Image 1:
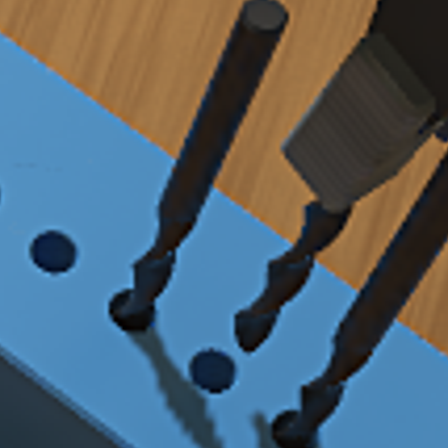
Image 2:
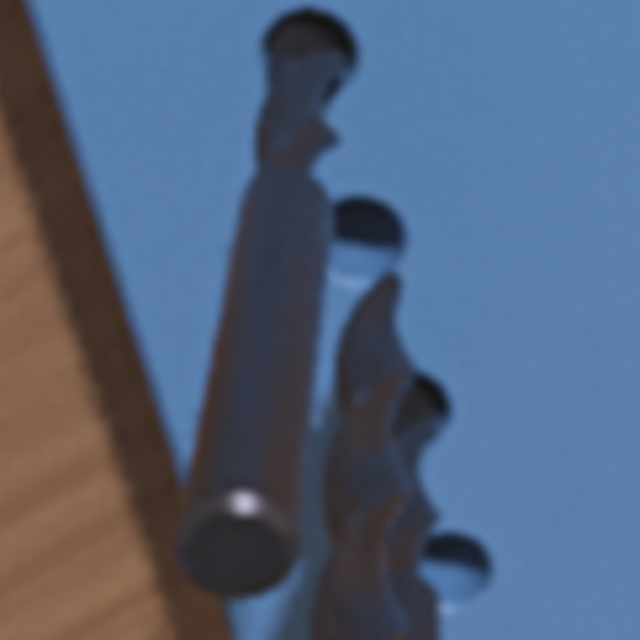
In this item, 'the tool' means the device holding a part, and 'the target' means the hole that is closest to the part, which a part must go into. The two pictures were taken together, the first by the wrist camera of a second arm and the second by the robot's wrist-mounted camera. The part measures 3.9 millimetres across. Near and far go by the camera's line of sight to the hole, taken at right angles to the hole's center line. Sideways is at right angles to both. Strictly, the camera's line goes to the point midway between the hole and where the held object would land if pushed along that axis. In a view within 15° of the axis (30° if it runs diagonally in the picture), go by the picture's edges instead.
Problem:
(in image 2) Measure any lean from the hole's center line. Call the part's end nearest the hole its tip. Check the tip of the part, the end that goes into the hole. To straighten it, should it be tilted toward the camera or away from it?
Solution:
Away from it
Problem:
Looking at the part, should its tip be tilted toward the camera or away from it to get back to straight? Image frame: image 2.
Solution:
away
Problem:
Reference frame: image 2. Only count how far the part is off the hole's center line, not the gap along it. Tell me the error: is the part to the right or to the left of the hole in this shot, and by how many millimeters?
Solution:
To the right, 1.2 millimeters
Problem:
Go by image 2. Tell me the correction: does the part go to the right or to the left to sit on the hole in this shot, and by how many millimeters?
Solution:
To the left, 1.2 millimeters
